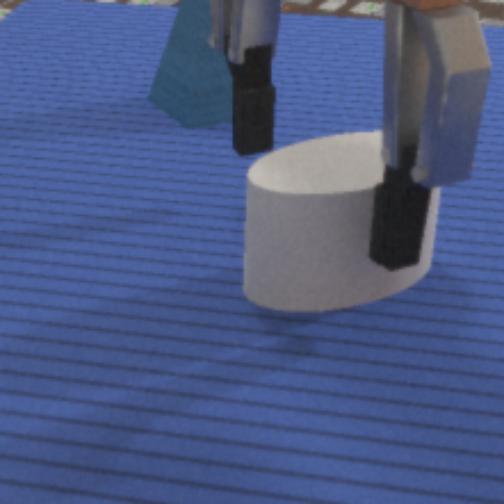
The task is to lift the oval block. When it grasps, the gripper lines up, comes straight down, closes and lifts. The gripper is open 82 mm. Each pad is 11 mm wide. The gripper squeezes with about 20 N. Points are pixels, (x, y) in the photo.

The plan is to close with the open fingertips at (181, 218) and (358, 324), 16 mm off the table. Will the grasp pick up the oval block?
No.
